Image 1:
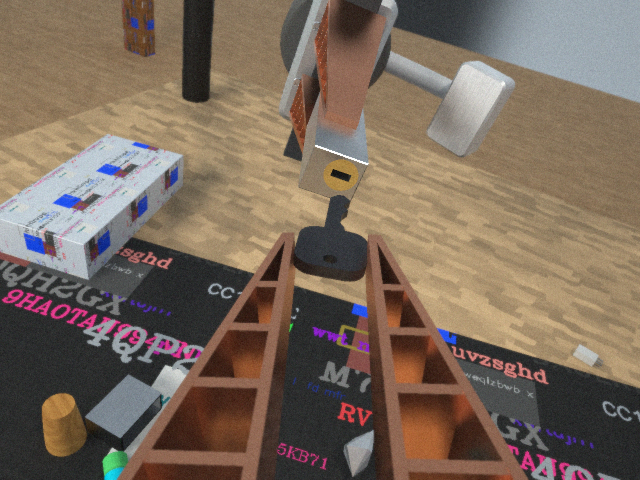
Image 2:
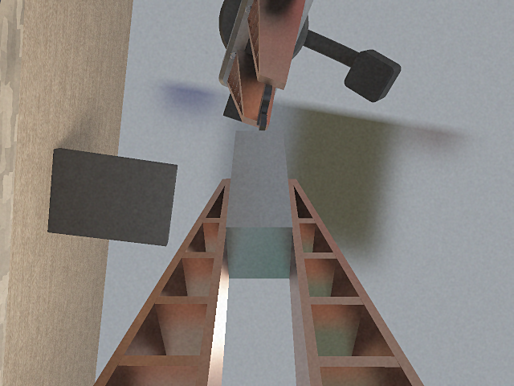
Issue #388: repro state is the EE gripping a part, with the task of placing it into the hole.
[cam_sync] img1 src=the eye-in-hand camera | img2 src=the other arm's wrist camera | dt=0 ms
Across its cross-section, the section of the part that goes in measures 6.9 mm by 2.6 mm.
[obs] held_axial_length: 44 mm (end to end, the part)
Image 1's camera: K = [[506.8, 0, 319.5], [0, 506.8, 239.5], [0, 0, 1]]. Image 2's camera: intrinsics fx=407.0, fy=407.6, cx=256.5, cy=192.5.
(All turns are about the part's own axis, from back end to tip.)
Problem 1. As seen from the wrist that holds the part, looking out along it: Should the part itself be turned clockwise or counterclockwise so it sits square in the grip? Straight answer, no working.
Counterclockwise
